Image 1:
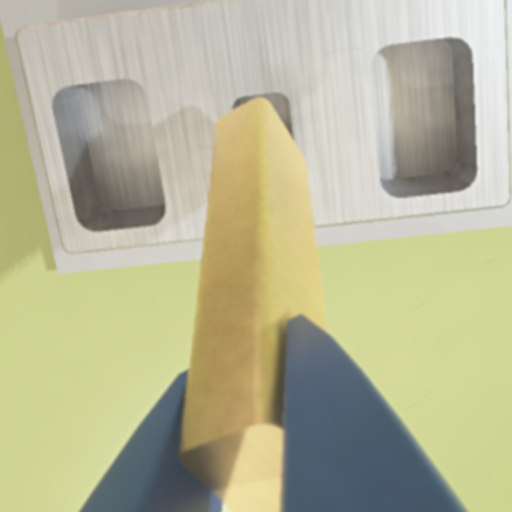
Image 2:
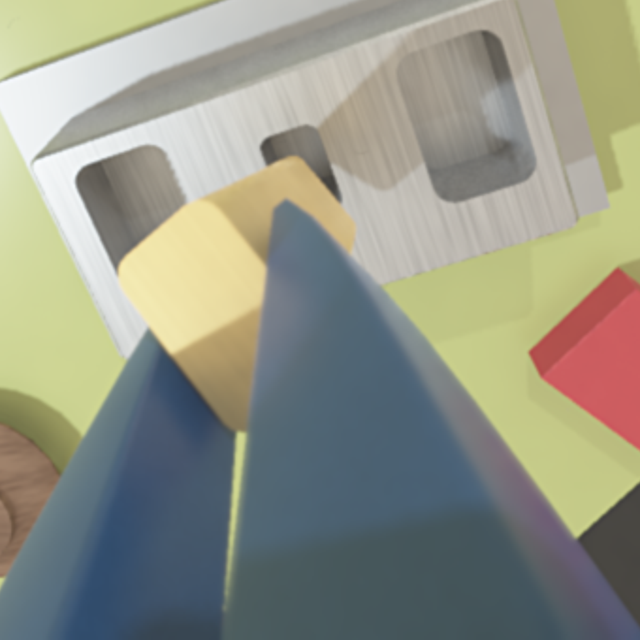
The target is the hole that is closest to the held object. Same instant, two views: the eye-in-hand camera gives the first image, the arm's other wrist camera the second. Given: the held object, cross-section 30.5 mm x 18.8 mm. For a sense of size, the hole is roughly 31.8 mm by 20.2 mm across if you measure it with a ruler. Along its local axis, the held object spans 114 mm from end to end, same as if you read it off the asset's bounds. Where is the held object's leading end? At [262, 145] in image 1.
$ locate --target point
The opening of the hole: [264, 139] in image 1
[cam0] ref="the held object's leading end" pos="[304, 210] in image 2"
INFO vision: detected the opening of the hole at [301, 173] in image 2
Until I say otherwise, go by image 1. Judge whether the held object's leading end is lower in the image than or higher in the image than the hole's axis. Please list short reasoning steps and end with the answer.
Tip at [262, 145], hole at [264, 139]
Gap along the axis ≈ 22.6 mm
Pushed straight in, it lands at [264, 133]
Its miss has a component of 6.1 px up in the image
Scale that way ≈ 2.81 px/mm
Offset = 6.1 / 2.81 = 2.2 mm
Answer: Higher
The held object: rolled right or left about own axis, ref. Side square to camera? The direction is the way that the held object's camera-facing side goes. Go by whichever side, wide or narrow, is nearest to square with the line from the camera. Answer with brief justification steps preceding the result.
Across its tip, its midline runs from [236, 157] to [288, 132]
Square to the camera, that would run from [232, 145] to [291, 144]
So it's rolled about 29° left
Answer: Left
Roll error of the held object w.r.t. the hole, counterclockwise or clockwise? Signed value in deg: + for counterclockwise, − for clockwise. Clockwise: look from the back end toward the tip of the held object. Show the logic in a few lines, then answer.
Across its tip, its midline runs from [236, 157] to [288, 132]
Matched to the hole, that would run from [232, 148] to [291, 141]
So it's rolled about 22° counterclockwise
Answer: 22
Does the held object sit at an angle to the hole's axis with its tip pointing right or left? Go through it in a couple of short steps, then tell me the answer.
Tip at [262, 145]
50 mm back along its center line: [263, 245]
If it were straight, that would be at [253, 183]
The difference has a component of 9.7 px right
At about 4.06 px/mm, that's 9.7 / 4.06 = 2.4 mm
Its back end leans asin(2.4 / 50) = 3° that way, so its tip points left
Answer: Left
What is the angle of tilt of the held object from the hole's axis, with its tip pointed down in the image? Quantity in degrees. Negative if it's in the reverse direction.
-19
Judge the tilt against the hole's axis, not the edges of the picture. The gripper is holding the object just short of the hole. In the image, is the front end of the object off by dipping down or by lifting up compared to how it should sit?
up
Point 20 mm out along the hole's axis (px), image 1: [262, 150]
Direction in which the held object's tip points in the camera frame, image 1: [-0.01, -0.57, 0.82]
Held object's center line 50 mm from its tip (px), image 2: [281, 238]
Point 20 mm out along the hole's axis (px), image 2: [302, 199]
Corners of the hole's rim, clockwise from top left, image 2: [255, 140], [314, 120], [346, 206], [289, 224]
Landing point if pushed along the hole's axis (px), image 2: [303, 179]
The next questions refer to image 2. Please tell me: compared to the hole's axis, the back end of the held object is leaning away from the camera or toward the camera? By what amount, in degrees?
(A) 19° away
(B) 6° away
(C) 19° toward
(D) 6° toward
C
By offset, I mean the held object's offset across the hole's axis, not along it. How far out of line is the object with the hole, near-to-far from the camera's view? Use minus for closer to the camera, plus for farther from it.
+2.1 mm
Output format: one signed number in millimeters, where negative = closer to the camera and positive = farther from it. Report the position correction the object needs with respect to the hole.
-2.1
